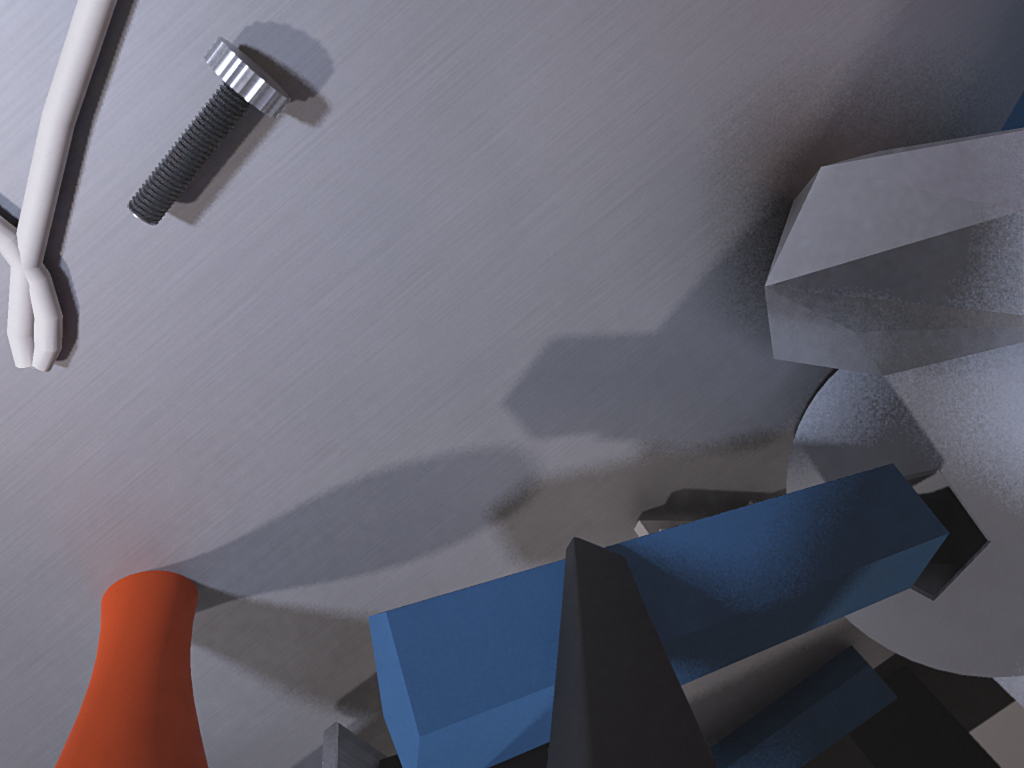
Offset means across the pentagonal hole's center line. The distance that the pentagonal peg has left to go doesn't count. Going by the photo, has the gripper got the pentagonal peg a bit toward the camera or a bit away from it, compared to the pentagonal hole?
A bit away from the camera, 0.7 mm.
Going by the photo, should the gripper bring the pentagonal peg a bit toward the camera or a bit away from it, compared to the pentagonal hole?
A bit toward the camera, 0.7 mm.
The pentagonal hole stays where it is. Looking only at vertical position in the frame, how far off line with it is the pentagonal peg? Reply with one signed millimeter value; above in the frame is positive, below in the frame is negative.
+1.1 mm
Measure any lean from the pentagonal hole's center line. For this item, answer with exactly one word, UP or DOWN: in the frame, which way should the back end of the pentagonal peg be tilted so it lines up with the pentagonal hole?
UP
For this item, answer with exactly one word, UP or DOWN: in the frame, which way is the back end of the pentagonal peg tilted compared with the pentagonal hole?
DOWN
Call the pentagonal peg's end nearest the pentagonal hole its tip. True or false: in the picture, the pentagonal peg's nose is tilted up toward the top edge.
True
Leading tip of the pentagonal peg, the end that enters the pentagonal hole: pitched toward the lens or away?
Toward the lens
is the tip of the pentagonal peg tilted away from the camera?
no
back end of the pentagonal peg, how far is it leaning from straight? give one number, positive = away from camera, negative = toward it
+7°
